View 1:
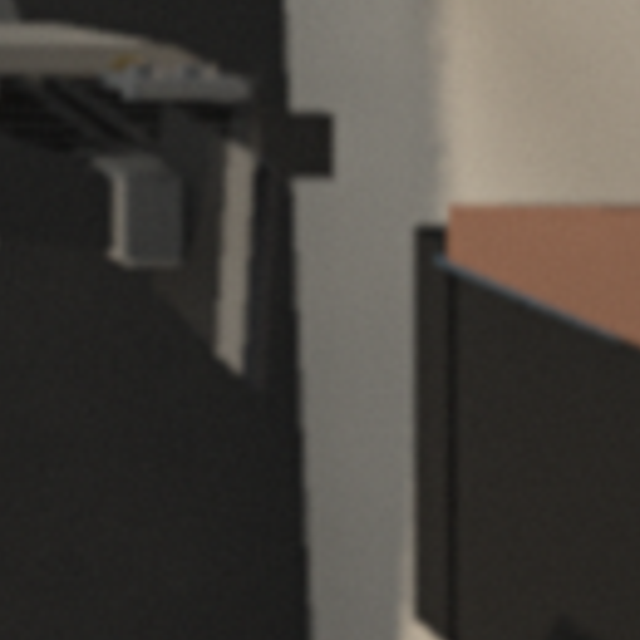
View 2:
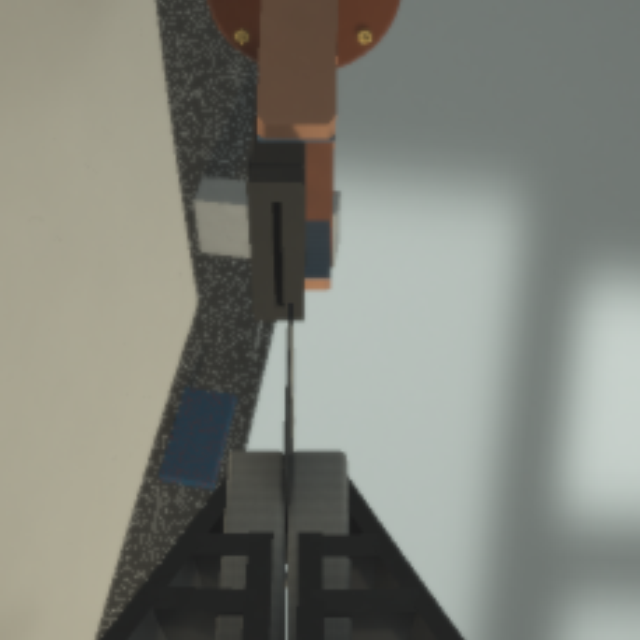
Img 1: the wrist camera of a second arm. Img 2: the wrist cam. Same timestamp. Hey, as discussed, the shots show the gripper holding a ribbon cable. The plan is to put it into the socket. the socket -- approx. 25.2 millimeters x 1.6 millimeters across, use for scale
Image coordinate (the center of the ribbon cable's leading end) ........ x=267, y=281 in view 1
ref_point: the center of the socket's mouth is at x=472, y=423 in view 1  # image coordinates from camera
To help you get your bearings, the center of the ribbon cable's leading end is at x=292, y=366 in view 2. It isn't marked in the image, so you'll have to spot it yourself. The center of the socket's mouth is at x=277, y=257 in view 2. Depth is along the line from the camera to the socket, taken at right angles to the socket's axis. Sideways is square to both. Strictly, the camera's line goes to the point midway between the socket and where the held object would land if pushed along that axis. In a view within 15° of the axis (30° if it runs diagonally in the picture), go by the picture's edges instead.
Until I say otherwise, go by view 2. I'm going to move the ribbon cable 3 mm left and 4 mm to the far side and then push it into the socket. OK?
No. Tilt the ribbon cable's tail end 6 degrees to the far side, pivoting on its leading end. Then make that move, and push it straight in.

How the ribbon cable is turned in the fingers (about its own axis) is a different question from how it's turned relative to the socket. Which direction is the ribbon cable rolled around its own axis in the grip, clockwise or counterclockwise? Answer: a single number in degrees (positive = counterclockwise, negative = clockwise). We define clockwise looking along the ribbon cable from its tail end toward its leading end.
0
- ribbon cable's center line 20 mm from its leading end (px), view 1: x=190, y=219
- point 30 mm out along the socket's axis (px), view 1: x=300, y=322
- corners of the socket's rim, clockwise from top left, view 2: x=271, y=202, x=280, y=202, x=282, y=306, x=274, y=306
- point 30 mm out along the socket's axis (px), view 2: x=270, y=382
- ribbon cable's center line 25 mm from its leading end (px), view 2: x=287, y=495
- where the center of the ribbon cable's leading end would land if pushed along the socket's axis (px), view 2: x=295, y=240
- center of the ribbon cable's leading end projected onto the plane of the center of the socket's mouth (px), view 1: x=432, y=374
